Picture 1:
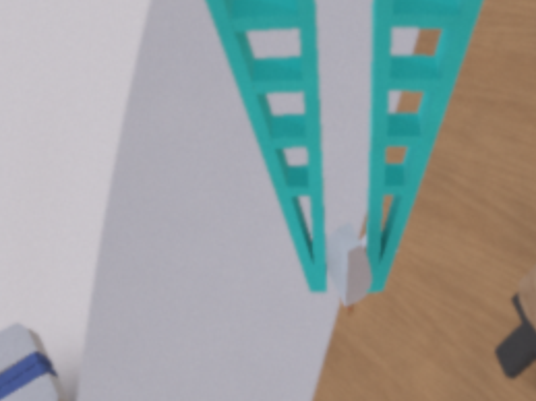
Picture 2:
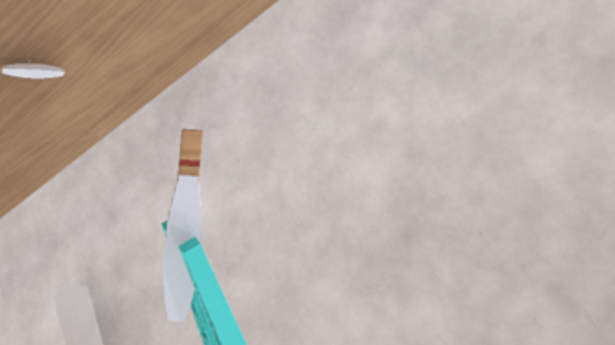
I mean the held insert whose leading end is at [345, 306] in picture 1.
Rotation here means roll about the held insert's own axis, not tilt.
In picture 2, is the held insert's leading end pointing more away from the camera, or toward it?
Toward
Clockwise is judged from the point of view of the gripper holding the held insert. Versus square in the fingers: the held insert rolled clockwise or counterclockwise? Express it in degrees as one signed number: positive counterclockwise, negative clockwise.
26
